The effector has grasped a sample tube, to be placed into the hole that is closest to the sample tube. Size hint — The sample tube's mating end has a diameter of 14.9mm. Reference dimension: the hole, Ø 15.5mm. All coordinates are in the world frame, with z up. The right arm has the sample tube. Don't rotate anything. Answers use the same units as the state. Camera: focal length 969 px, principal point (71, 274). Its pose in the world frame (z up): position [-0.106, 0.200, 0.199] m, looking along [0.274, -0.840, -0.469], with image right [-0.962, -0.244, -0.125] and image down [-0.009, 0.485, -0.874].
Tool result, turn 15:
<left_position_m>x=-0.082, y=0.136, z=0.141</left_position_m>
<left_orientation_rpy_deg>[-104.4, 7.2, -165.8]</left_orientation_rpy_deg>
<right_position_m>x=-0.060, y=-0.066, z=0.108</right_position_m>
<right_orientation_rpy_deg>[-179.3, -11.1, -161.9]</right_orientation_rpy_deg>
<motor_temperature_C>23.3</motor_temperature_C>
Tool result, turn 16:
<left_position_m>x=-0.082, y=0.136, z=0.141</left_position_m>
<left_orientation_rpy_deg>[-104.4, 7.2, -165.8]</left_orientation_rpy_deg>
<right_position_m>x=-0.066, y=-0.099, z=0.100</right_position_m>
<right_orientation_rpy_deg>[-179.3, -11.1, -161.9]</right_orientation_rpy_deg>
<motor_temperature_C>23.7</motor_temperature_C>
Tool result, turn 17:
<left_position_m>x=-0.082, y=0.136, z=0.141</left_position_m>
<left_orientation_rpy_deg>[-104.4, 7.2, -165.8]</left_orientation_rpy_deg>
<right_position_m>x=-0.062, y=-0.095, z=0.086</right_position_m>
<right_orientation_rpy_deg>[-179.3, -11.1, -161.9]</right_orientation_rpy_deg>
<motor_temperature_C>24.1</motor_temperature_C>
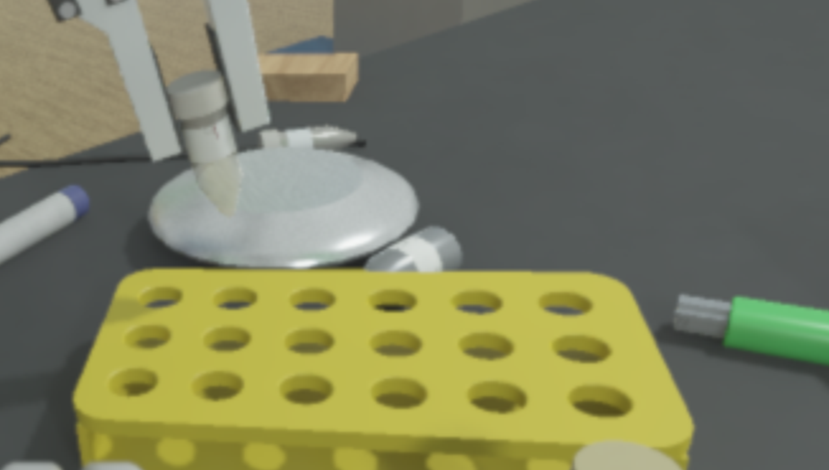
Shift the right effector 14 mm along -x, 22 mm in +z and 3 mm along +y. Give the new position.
x=-0.076, y=-0.092, z=0.108
